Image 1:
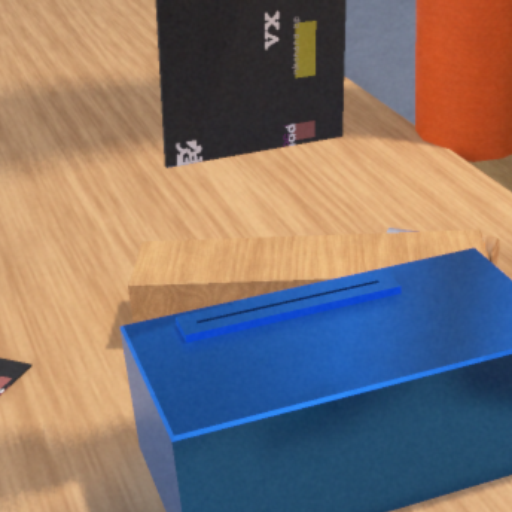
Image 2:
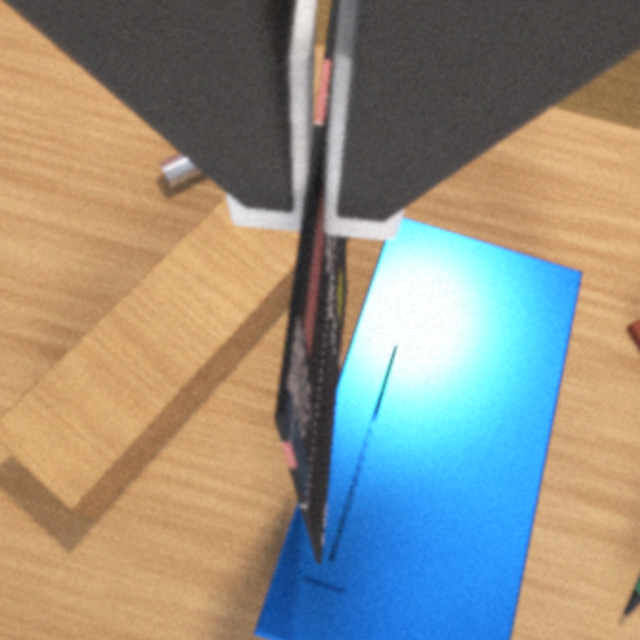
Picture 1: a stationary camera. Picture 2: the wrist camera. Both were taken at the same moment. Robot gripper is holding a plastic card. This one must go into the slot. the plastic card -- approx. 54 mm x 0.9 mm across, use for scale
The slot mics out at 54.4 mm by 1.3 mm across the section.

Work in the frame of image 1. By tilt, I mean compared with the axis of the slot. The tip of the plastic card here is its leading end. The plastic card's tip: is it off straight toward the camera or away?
Toward, by 4.9°.
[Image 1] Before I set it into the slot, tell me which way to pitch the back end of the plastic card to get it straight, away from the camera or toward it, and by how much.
Toward the camera by 4.9°
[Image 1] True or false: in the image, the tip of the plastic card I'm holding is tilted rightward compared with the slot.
False
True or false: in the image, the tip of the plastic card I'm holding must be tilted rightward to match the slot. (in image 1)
True
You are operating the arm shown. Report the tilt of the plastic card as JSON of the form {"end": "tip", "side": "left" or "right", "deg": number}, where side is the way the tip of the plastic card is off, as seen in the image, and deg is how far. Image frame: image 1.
{"end": "tip", "side": "left", "deg": 3.3}
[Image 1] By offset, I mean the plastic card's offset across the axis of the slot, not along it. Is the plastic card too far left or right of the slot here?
left
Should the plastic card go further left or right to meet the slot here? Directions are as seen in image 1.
right
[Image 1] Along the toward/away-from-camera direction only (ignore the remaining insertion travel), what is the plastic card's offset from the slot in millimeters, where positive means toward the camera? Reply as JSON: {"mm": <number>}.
{"mm": -6.1}
